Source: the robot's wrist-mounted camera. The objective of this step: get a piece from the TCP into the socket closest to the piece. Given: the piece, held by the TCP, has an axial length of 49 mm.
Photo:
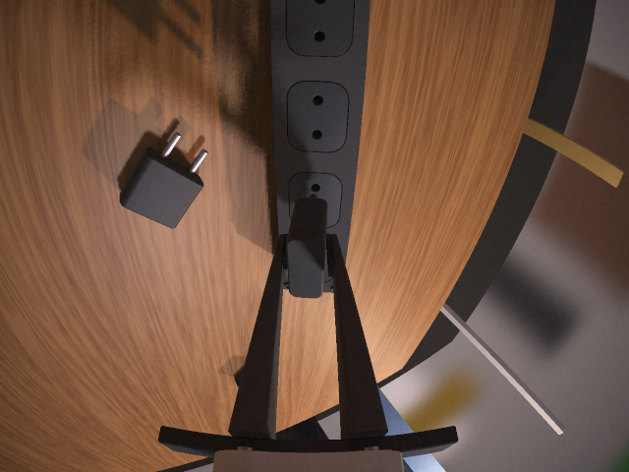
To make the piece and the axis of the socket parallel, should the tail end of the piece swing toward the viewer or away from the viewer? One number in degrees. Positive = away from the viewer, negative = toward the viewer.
0
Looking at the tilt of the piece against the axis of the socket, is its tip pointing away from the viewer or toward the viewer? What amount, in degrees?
0°
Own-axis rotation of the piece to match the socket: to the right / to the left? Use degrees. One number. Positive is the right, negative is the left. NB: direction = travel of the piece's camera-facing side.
1
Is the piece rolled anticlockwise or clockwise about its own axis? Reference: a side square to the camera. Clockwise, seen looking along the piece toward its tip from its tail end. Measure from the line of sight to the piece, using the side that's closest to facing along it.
anticlockwise
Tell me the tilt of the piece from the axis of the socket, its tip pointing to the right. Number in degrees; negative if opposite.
0
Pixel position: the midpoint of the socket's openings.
(314, 201)
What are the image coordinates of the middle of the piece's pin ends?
(313, 210)
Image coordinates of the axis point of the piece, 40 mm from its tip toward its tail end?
(307, 258)
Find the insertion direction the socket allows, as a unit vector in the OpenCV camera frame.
[0.09, -0.62, 0.78]
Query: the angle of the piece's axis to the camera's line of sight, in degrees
35°
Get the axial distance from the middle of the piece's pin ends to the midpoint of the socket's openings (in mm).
9.6 mm
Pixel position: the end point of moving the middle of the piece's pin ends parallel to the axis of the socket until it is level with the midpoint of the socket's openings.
(314, 201)
